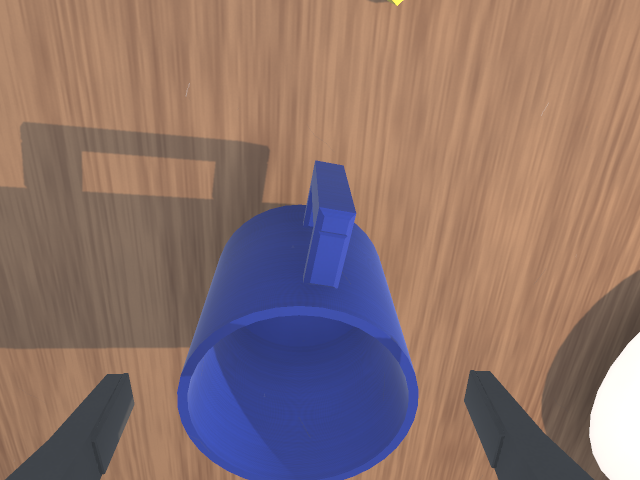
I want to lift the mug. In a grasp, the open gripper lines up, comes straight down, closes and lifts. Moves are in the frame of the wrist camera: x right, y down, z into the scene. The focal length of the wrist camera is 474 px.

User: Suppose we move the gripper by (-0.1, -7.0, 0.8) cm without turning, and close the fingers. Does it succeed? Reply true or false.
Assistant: false

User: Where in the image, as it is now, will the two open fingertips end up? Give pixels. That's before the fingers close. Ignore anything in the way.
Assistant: (138, 161) and (456, 164)
